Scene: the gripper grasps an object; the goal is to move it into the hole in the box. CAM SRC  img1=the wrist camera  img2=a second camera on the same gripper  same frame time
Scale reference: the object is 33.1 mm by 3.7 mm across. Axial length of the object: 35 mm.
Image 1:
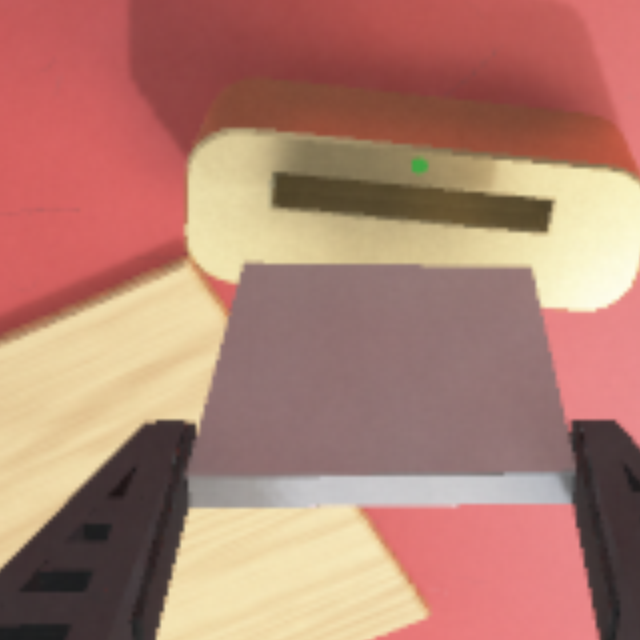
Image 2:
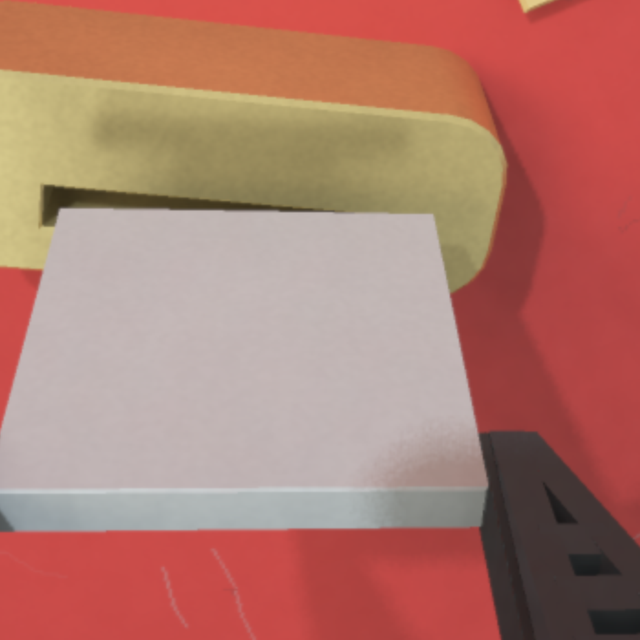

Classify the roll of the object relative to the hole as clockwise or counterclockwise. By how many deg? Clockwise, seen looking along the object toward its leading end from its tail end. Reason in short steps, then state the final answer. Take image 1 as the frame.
Across its leading end, its midline runs from (244, 275) to (530, 279)
Matched to the hole, that would run from (244, 265) to (529, 288)
So it's rolled about 5° counterclockwise
So: 5 degrees counterclockwise

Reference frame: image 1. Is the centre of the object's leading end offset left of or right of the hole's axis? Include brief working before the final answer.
Leading end at (389, 277), hole at (414, 203)
Gap along the axis ≈ 8.9 mm
Pushed straight in, it lands at (390, 239)
Its miss has a component of 23.4 px left
Scale that way ≈ 8.16 px/mm
Offset = 23.4 / 8.16 = 2.9 mm
So: left

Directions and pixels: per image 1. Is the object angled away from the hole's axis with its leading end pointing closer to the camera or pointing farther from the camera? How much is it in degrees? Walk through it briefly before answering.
If it were straight, the object would be seen about 32° from end-on
It's seen about 31° from end-on
Its tail end leans 32 - 31 = 1° closer to the camera, so its leading end points farther from the camera
So: 1 degree farther

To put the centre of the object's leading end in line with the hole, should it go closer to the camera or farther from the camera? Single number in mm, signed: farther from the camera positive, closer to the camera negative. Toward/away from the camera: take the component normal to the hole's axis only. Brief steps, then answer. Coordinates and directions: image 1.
Image 1: leading end at (389, 277), hole at (414, 203)
Image 2: leading end at (249, 227), hole at (220, 222)
Let g be the gap along the axis, d the offset away from image 1's camera, and s the offset to the right in image 1
s ≈ -2.9 mm
In image 1 it looks 8.5 mm out along the axis: 0.47 g + 0.88 d + 0.02 s = 8.5
In image 2 it looks 0.3 mm out along the axis: 0.53 g - 0.85 d + 0.05 s = 0.3
Solving: g = 8.9 mm, d = 5.0 mm
So: -5.0
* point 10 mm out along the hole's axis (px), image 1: (415, 245)
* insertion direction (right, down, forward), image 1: [-0.09, -0.44, 0.89]
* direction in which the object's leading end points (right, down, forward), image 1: [-0.09, -0.43, 0.90]
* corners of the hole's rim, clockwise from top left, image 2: (43, 186), (396, 217), (389, 256), (41, 227)
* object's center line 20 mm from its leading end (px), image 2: (245, 368)
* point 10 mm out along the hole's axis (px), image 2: (217, 280)
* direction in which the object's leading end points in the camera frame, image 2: [-0.09, -0.46, 0.88]
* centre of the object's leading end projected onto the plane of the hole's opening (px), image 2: (250, 178)

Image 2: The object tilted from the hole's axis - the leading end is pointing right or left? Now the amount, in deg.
0 degrees
